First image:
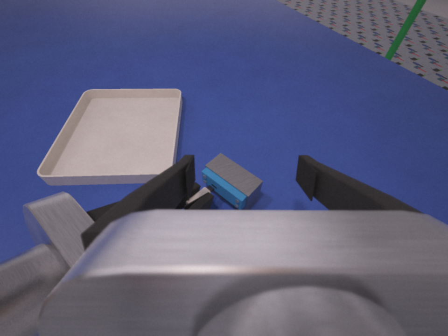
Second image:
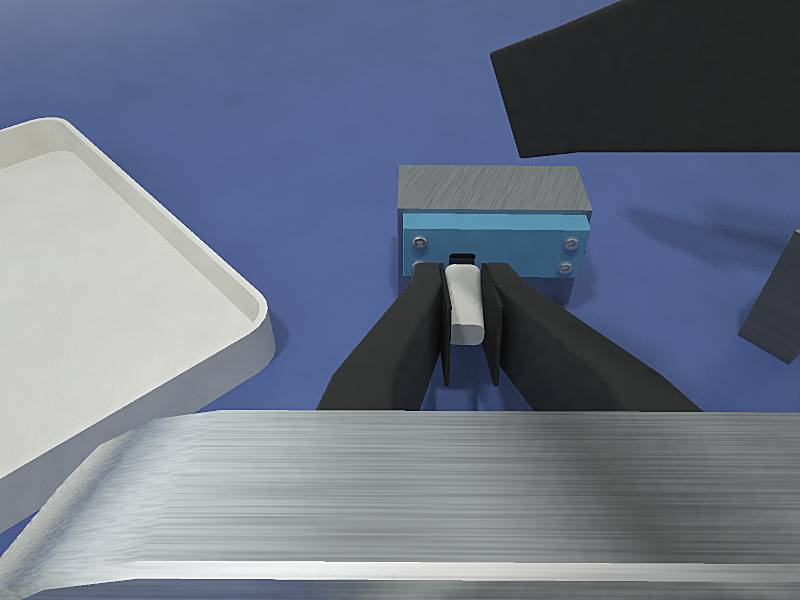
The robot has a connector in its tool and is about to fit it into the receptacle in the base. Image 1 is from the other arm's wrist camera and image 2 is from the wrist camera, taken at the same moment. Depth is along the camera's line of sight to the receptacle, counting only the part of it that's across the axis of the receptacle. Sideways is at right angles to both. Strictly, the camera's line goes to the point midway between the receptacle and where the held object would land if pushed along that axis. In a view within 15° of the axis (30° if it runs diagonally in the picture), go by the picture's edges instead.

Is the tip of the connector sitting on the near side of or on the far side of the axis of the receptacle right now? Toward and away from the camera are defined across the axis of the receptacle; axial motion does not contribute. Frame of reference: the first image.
near side
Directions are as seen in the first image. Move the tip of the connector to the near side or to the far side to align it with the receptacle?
far side
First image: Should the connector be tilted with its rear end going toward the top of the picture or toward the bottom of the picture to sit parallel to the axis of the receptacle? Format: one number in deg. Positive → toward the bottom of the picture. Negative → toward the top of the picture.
2.6
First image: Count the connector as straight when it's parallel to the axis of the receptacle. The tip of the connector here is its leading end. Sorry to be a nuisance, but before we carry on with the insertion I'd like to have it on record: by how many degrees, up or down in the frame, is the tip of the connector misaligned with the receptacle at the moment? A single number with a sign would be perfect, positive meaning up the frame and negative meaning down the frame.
-2.6°
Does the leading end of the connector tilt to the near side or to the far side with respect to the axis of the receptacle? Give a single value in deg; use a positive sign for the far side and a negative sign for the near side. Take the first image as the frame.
1.3
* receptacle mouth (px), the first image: (214, 186)
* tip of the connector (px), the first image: (211, 187)
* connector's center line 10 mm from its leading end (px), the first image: (205, 192)
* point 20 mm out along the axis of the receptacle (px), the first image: (202, 197)
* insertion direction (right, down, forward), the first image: [0.66, -0.58, 0.48]
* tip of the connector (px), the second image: (461, 260)
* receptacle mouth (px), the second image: (462, 256)
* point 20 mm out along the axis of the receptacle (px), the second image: (466, 298)
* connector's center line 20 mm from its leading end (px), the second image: (463, 300)
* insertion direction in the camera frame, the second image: [0.02, -0.69, 0.73]
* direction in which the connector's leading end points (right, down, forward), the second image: [0.05, -0.66, 0.75]
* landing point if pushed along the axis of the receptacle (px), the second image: (461, 254)
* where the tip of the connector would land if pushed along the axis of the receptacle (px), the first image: (213, 185)
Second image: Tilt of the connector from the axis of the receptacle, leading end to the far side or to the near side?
far side
